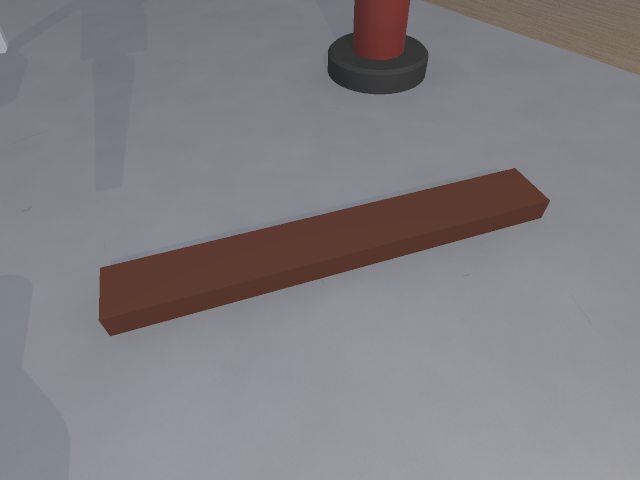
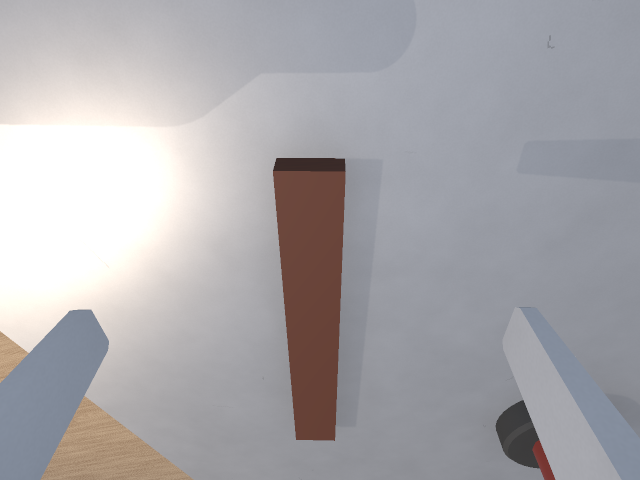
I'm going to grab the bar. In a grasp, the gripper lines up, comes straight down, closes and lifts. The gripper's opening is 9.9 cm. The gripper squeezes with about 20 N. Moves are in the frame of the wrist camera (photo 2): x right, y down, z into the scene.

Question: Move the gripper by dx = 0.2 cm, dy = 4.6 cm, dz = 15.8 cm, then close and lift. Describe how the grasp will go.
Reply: It's held firmly, and lifts cleanly.

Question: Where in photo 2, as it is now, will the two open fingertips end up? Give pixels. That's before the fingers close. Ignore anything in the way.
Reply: [241, 341] and [391, 341]

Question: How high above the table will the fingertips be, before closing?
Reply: 0.9 cm

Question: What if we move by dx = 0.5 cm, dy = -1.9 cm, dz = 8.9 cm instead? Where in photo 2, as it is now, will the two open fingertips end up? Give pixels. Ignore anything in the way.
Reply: [217, 245] and [424, 242]

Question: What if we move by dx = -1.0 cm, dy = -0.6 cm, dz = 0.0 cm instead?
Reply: [58, 300] and [465, 297]

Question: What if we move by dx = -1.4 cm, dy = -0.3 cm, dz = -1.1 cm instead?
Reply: [5, 322] and [466, 320]

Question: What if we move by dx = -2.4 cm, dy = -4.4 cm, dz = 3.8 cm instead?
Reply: [93, 174] and [381, 168]

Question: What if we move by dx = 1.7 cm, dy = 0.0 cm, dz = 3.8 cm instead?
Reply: [212, 301] and [503, 299]
